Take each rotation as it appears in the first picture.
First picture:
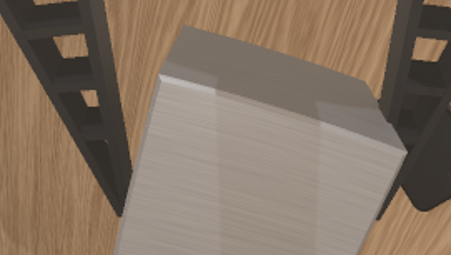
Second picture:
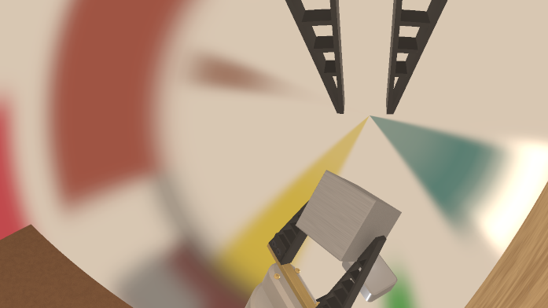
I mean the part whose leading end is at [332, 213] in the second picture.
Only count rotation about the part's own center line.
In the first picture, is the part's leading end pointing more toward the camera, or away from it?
away
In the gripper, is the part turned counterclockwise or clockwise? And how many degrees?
clockwise, 17 deg
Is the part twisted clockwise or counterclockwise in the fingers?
clockwise
